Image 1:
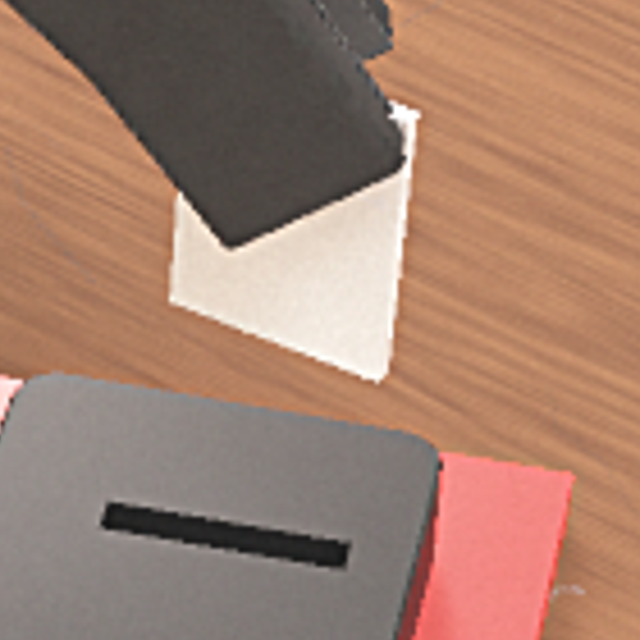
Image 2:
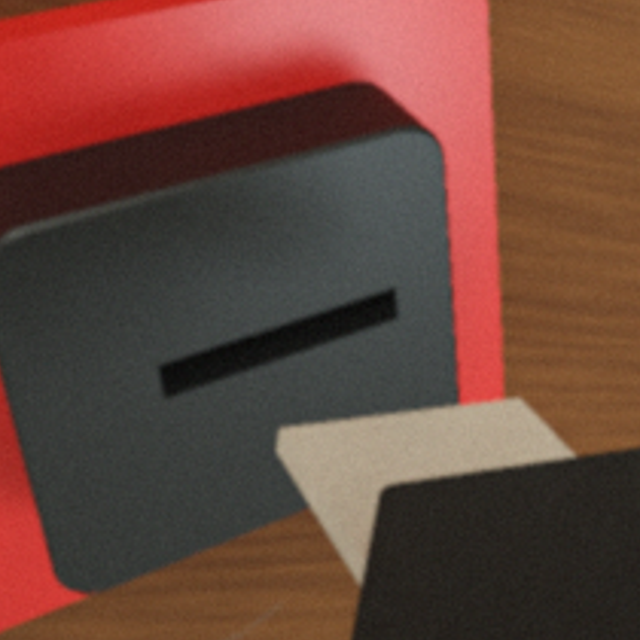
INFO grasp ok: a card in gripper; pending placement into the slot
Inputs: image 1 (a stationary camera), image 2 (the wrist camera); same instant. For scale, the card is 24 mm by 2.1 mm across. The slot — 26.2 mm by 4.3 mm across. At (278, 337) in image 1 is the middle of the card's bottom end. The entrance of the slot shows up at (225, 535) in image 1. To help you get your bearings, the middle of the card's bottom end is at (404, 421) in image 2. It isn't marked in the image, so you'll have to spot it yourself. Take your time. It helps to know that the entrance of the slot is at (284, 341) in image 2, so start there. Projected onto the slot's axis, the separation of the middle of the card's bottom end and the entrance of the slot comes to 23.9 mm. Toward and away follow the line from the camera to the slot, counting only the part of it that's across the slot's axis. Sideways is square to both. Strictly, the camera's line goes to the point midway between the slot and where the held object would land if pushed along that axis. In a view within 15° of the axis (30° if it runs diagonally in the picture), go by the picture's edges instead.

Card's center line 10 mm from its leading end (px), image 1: (285, 258)
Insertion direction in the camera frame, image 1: [-0.07, 0.71, 0.70]
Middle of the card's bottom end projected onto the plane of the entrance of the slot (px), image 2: (311, 292)
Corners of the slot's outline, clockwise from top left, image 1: (107, 500), (352, 542), (344, 570), (98, 528)
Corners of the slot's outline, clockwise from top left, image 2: (157, 365), (395, 286), (398, 318), (164, 399)

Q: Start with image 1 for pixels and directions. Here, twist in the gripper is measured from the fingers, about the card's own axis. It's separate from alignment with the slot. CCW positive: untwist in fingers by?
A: +31°

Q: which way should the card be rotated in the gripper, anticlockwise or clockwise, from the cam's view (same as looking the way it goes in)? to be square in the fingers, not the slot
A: anticlockwise
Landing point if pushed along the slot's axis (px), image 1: (268, 509)
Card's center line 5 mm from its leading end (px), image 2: (428, 451)

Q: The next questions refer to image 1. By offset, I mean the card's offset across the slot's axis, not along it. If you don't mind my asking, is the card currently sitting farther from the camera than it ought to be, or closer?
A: farther

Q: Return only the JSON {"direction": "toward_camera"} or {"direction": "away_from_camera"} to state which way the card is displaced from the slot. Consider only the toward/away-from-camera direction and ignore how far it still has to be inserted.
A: {"direction": "away_from_camera"}
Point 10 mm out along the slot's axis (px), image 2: (317, 393)

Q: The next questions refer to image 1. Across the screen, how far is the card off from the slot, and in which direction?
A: 4.4 mm to the right

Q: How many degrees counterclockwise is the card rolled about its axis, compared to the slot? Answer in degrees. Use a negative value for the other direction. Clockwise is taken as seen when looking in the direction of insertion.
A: -16

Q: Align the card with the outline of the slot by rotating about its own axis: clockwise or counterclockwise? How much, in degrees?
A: Counterclockwise, 16 deg

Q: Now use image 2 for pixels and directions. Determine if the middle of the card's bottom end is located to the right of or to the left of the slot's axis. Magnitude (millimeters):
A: Right, 5.1 mm
